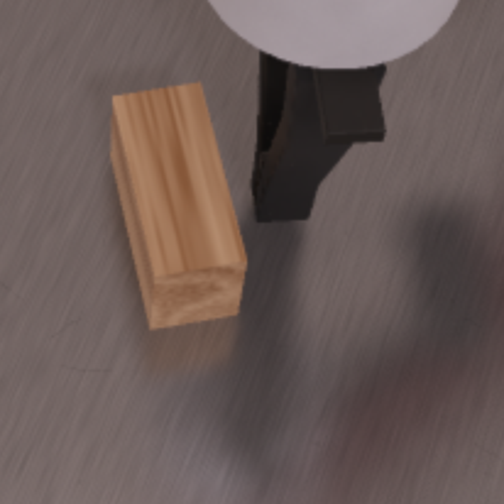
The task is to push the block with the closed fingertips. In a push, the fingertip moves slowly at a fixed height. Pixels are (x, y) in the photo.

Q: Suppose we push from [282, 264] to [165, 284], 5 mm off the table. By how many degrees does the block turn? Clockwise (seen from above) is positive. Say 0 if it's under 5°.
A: 44
